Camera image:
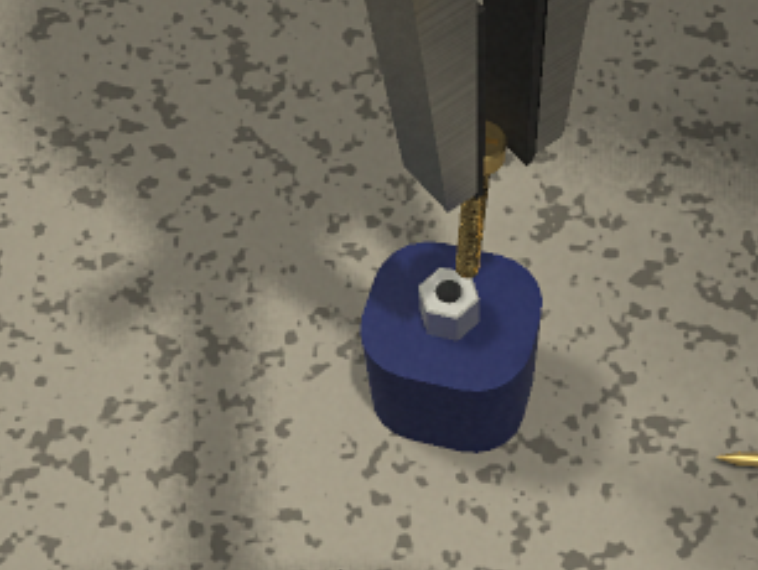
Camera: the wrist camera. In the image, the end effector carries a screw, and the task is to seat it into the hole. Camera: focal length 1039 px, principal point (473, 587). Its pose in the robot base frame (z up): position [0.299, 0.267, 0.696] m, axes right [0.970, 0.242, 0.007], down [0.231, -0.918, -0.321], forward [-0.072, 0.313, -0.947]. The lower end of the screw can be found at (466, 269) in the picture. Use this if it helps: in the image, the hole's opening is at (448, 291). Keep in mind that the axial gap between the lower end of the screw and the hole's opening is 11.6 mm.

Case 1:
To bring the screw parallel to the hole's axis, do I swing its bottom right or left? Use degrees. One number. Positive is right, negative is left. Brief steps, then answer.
Bottom at (466, 269)
10 mm back along its center line: (471, 228)
If it were straight, that would be at (466, 231)
The difference has a component of 4.3 px right
At about 6.34 px/mm, that's 4.3 / 6.34 = 0.7 mm
Its top leans asin(0.7 / 10) = 4° that way, so its bottom points left
So: 4
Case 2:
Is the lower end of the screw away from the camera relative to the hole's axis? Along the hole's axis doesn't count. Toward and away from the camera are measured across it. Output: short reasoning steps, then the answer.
Bottom at (466, 269), hole at (448, 291)
Gap along the axis ≈ 11.6 mm
Pushed straight in, it lands at (466, 309)
Its miss has a component of 18.5 px toward the camera
Scale that way ≈ 4.83 px/mm
Offset = 18.5 / 4.83 = 3.8 mm
So: no
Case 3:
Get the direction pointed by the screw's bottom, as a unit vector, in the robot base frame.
[-0.05, -0.06, -1.00]
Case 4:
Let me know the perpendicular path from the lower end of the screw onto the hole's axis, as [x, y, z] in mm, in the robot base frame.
[-4.1, 2.9, 0.0]
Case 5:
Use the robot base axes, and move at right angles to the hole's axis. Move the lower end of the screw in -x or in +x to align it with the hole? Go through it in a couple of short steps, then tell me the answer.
Move right ≈ -3.2 mm, along [0.97, 0.26, 0.00]
Move away from the camera ≈ 3.8 mm, along [-0.26, 0.97, 0.00]
x: -3.2 × 0.97 + 3.8 × -0.26 = -4.1 mm
So: -x
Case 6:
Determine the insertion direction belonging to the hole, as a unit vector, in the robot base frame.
[0.00, 0.00, -1.00]
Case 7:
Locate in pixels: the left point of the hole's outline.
(435, 291)
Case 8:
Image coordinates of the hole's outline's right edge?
(462, 291)
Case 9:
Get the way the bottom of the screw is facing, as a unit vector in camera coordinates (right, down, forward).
[-0.07, 0.37, 0.93]
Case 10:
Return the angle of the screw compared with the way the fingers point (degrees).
6 degrees
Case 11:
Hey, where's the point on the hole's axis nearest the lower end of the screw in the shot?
(447, 250)
